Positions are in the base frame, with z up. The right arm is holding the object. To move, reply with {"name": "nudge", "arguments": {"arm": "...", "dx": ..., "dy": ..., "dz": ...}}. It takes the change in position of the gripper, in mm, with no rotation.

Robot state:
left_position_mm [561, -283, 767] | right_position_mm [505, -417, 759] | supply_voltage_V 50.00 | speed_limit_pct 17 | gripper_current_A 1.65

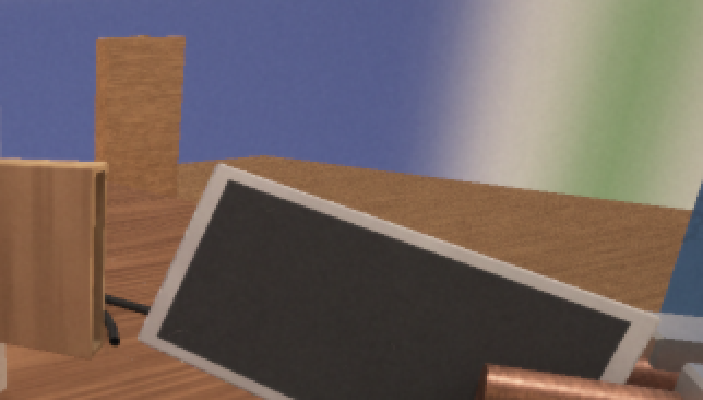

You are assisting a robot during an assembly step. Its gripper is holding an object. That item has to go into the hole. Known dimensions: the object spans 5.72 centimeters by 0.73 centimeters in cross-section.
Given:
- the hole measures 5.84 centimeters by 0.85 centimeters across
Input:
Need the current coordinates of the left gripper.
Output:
[561, -283, 767]
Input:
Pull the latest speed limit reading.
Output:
17%
